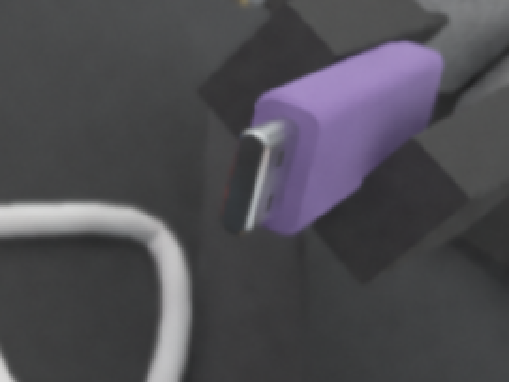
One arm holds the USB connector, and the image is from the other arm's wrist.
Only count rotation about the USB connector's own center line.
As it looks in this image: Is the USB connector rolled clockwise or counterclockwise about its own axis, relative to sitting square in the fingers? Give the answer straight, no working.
Counterclockwise
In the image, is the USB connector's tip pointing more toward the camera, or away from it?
Toward
